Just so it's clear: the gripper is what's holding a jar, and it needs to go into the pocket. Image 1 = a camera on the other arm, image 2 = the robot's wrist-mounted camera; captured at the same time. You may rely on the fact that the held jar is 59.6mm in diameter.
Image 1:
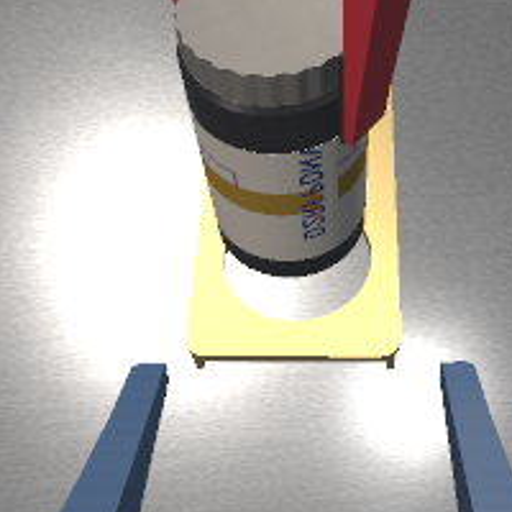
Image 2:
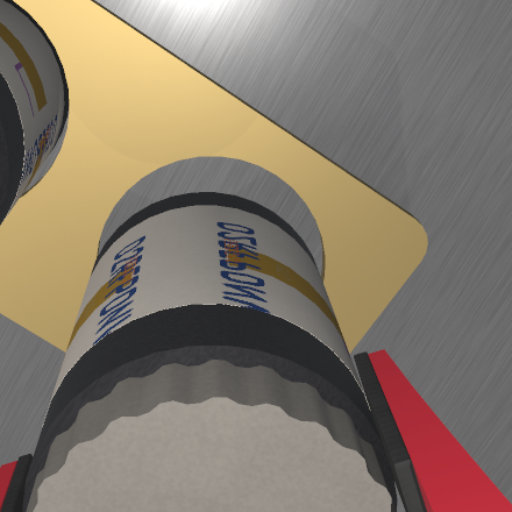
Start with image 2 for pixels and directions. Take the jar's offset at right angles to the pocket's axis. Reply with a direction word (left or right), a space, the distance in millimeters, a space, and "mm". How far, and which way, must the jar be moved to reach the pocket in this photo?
right 2 mm

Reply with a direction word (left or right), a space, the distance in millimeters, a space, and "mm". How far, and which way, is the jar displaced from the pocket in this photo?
left 2 mm

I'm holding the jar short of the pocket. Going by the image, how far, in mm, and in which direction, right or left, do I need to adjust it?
2 mm, right
